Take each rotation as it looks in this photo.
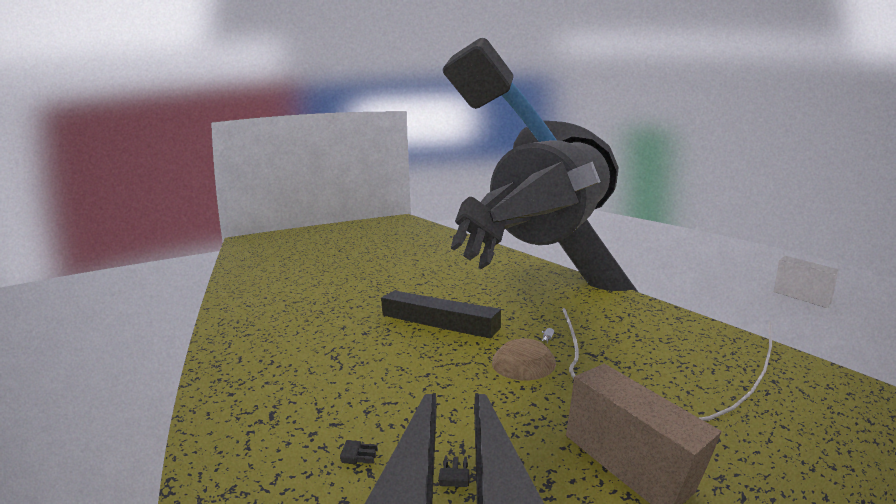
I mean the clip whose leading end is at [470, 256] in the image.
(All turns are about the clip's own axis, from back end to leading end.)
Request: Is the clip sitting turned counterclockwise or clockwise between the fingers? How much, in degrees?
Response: counterclockwise, 15.6°

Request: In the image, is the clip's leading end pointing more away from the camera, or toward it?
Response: toward
